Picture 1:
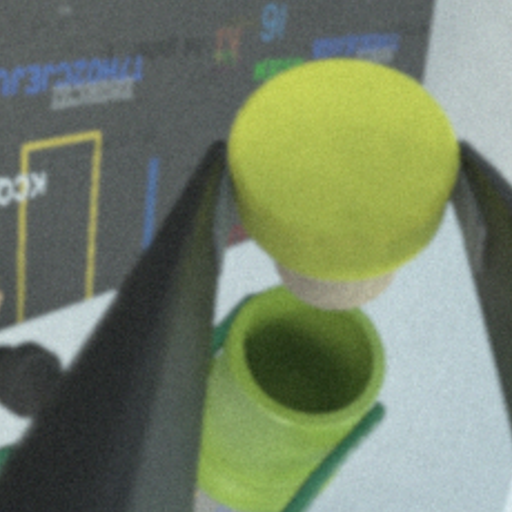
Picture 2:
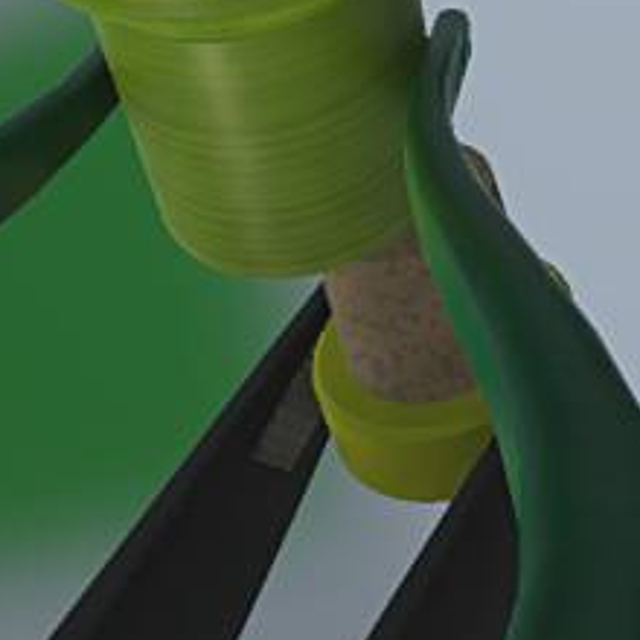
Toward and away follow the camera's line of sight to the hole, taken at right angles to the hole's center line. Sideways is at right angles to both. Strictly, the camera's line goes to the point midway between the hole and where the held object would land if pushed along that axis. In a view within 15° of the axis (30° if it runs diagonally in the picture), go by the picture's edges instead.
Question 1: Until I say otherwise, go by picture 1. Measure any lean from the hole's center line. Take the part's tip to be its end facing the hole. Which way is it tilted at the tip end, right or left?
right

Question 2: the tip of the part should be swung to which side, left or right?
left

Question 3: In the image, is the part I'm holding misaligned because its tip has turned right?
Yes

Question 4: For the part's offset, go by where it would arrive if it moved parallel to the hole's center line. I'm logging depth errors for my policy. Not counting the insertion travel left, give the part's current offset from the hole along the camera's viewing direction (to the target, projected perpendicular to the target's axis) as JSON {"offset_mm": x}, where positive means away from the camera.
{"offset_mm": 9.9}

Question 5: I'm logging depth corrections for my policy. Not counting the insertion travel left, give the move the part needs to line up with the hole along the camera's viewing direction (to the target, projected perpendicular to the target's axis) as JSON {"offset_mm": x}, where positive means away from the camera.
{"offset_mm": -9.9}

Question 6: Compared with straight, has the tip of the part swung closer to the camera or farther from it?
farther

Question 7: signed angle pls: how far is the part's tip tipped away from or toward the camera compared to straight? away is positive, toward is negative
+10°

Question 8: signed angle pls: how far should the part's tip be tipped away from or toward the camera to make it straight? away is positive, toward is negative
-10°
